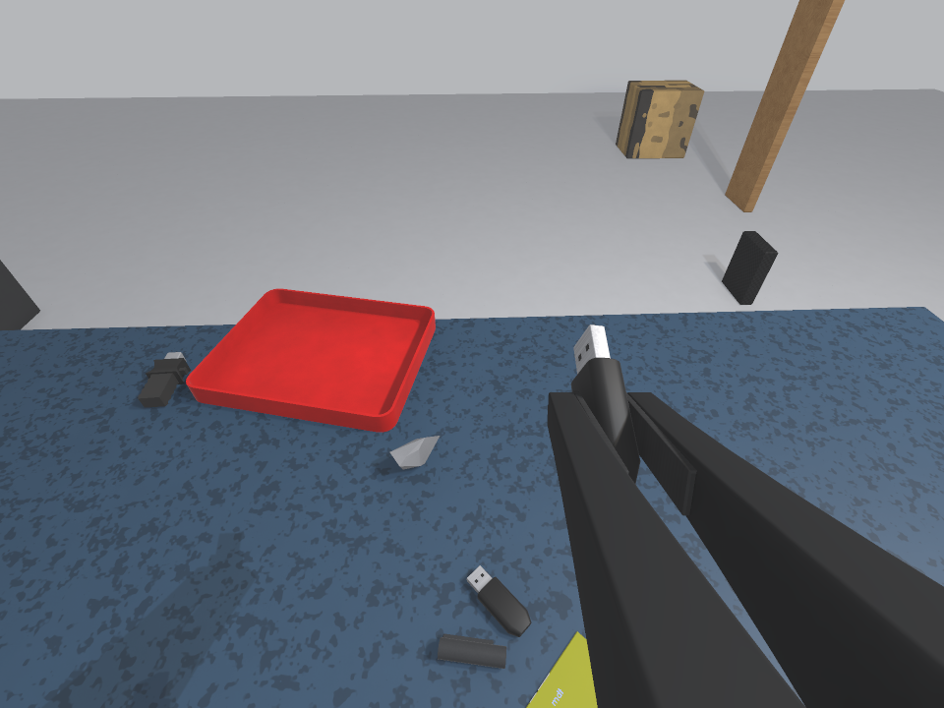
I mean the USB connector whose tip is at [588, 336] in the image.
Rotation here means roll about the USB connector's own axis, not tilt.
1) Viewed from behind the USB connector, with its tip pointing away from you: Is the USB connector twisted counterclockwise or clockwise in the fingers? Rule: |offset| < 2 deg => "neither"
Clockwise
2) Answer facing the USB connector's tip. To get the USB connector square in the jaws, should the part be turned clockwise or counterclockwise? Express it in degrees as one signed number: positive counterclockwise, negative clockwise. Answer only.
-11
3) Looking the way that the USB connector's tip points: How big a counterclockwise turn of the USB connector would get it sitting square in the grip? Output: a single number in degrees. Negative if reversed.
11
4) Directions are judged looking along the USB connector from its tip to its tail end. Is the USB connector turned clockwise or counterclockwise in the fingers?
Counterclockwise
